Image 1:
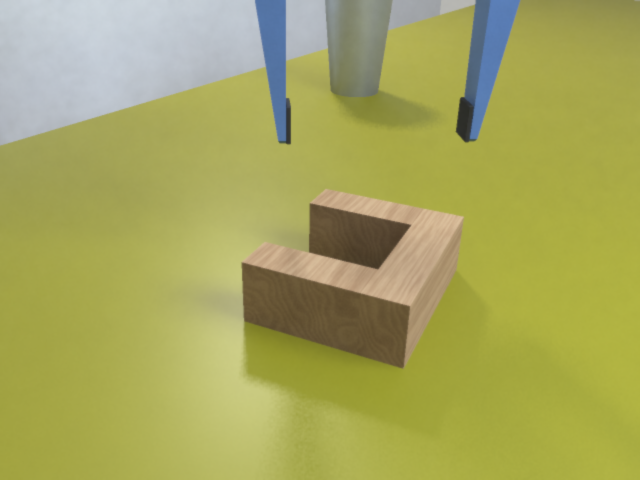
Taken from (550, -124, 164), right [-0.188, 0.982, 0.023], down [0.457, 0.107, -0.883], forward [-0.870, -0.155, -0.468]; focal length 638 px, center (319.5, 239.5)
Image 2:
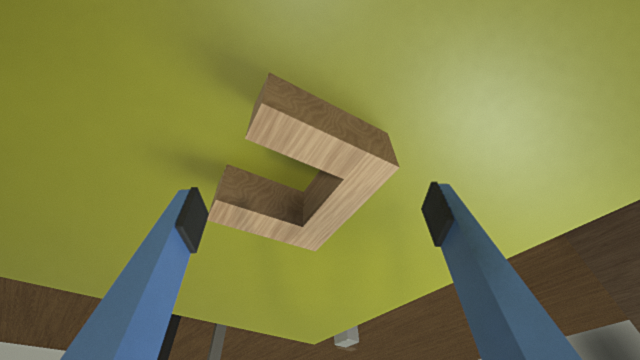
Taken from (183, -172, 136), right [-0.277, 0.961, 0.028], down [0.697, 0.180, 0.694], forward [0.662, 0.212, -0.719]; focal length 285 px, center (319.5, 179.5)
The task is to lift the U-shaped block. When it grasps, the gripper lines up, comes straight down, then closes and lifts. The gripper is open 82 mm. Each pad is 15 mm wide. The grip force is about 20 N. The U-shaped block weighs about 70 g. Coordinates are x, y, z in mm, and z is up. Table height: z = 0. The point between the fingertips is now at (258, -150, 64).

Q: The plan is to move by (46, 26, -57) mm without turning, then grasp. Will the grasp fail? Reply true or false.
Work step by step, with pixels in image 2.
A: Open fingertips: (269, 187) and (397, 184)
Their height above the table: 8 mm
Way in: a finger hits the U-shaped block at (264, 221).
Answer: true

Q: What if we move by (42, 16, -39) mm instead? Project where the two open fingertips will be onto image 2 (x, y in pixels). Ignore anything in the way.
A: (250, 202) and (392, 199)

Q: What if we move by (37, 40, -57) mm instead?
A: (294, 182) and (424, 179)

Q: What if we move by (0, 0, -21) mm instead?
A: (217, 162) and (410, 158)
